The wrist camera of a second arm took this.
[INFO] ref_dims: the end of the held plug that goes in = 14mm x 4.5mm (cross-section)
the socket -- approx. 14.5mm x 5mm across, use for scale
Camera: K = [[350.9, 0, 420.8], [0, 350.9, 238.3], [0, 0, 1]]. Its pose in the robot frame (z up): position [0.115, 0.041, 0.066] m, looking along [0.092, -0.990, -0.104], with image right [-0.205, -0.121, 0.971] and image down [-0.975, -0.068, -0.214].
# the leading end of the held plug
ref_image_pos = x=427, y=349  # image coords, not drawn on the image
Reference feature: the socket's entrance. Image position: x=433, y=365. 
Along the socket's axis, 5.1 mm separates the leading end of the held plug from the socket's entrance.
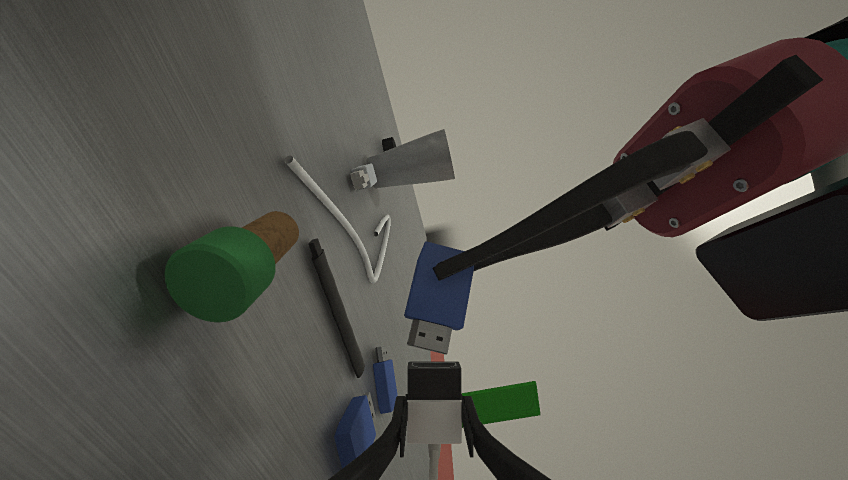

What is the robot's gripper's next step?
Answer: Tilt the held plug's tail end 12 degrees to the left and 17 degrees toward the viewer, pivoting on its leading end. Twist it 6 degrees clockwise, as seen from its tail end. Shift the held plug 2.3 mm to the right. Then slide it straight in.
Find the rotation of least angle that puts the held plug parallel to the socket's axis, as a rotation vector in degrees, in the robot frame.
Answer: [-4, 11, 18]
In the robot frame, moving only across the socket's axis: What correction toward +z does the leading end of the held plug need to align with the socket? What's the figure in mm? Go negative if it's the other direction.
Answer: 2.2
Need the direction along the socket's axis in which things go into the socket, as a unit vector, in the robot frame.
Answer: [-0.98, 0.00, -0.20]
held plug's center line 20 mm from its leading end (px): x=439, y=292
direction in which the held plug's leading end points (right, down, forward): [-0.22, 0.91, -0.35]
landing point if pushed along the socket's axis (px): x=427, y=365
